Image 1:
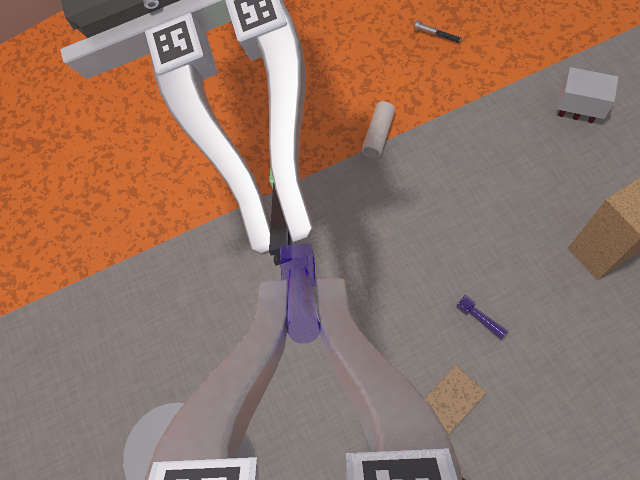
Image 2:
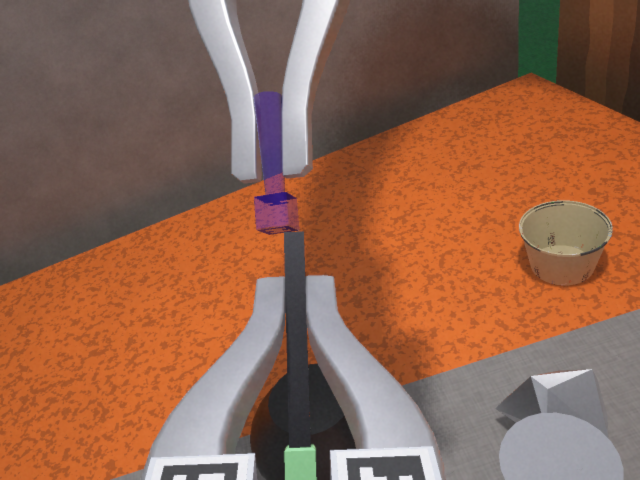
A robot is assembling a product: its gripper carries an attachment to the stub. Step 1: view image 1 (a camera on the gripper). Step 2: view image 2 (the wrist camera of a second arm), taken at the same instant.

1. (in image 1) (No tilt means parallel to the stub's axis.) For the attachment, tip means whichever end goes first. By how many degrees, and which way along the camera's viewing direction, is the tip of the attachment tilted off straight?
3° away from the camera
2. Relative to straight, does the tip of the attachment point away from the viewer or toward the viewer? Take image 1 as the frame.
away
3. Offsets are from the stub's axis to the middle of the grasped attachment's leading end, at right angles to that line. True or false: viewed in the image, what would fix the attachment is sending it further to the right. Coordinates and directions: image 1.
False
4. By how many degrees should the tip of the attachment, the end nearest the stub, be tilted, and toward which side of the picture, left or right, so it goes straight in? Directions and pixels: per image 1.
2° to the right
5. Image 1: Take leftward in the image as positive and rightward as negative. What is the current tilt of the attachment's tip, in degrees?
2°
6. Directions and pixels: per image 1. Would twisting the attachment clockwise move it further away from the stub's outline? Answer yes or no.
Yes
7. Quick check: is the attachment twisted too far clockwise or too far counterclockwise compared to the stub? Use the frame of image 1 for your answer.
clockwise
